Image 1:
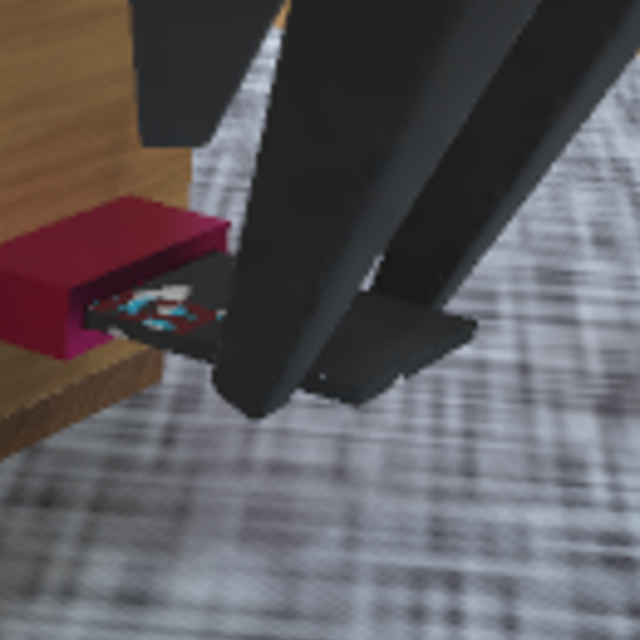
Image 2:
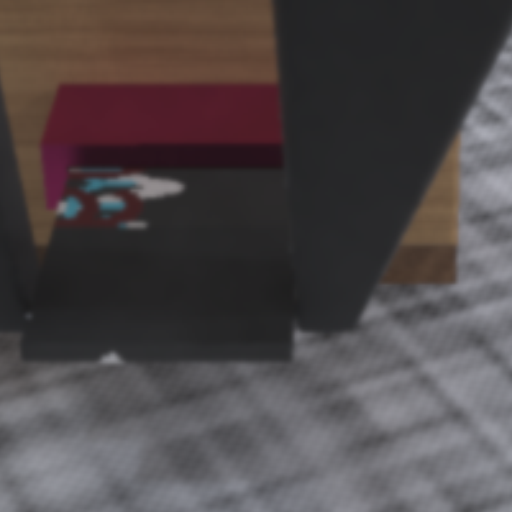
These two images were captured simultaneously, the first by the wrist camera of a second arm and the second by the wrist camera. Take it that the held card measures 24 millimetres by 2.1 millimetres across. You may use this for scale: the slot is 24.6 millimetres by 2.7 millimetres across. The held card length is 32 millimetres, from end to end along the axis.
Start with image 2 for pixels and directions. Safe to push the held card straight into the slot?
Yes. It's lined up and straight, so push it straight in.
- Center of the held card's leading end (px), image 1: (153, 287)
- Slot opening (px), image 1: (151, 288)
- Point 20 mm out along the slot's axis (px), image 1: (315, 333)
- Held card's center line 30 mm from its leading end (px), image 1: (403, 357)
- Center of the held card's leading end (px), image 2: (188, 177)
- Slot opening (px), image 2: (187, 177)
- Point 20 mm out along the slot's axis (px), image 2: (169, 281)
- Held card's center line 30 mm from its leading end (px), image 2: (158, 341)
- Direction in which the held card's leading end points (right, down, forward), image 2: [0.00, -0.52, 0.85]
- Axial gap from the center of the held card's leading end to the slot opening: 0.2 mm
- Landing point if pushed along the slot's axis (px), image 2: (188, 176)
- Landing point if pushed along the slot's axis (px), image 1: (152, 287)
